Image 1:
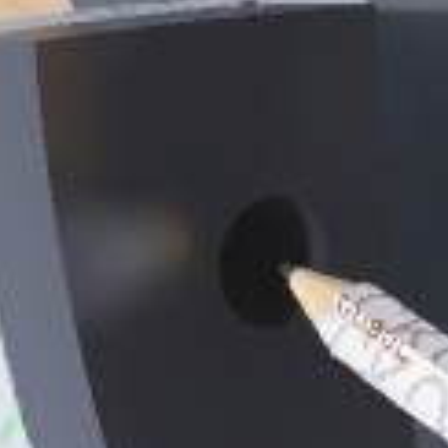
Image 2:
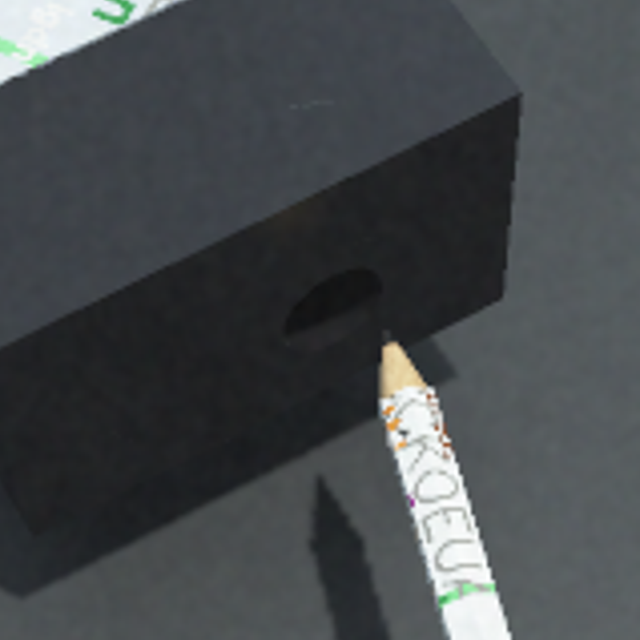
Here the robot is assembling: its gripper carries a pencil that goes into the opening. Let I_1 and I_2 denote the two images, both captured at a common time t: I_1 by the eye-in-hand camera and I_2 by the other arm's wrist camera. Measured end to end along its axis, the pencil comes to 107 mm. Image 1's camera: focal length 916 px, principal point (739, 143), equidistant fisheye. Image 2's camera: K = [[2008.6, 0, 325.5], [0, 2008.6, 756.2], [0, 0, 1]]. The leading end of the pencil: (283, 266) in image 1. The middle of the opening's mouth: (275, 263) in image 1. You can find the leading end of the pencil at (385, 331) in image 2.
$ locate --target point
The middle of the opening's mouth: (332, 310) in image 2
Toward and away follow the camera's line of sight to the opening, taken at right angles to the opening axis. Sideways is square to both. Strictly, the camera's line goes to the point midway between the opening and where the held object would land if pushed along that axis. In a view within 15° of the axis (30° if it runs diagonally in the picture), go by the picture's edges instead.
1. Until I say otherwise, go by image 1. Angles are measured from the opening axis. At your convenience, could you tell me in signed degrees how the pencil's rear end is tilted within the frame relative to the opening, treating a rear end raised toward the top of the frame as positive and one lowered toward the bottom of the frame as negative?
-13°
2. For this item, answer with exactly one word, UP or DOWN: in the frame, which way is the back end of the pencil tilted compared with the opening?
DOWN
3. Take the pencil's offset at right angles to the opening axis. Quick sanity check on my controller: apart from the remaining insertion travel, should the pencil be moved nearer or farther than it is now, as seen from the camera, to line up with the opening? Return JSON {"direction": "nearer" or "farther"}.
{"direction": "farther"}
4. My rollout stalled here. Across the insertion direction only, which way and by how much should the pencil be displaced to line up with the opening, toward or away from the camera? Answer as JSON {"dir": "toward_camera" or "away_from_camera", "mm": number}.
{"dir": "away_from_camera", "mm": 5.8}
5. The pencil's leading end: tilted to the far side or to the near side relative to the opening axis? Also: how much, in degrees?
Near side, 9 degrees
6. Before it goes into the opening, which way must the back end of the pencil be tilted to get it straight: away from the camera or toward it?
The back end must be tilted 9° toward the camera.
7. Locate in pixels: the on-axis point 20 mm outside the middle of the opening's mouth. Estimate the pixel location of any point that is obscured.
(375, 298)
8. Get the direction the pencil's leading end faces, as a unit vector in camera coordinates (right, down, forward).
[-0.85, -0.36, 0.38]
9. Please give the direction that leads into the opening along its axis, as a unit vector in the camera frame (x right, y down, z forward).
[-0.88, -0.10, 0.46]
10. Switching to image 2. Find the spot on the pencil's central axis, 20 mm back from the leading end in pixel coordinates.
(421, 452)
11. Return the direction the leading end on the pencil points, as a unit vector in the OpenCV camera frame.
[-0.24, -0.90, 0.36]
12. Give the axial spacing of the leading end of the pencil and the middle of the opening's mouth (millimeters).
9.8 mm
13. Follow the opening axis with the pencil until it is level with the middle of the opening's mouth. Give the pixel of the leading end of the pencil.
(349, 281)
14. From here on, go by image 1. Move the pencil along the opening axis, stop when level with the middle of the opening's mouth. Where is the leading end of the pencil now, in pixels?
(238, 250)
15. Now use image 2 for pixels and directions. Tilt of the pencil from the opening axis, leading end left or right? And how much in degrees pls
Right, 16 degrees
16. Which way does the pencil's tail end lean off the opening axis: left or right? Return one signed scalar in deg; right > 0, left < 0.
-16
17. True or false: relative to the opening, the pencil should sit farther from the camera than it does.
True
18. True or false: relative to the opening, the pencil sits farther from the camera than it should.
False
